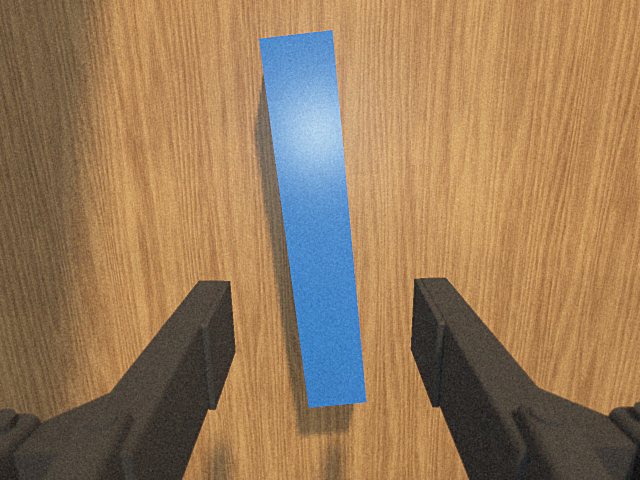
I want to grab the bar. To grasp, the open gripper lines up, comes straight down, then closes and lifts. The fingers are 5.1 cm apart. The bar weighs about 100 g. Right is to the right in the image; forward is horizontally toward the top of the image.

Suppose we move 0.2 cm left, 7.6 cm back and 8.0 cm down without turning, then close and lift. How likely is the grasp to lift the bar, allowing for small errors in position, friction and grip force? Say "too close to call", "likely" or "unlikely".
likely

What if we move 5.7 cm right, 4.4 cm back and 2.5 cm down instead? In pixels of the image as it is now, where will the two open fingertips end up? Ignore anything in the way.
(407, 394) and (546, 393)

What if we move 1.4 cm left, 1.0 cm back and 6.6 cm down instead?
(232, 269) and (349, 268)

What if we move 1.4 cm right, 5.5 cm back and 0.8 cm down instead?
(289, 454) and (440, 453)

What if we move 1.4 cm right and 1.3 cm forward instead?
(282, 274) and (466, 272)
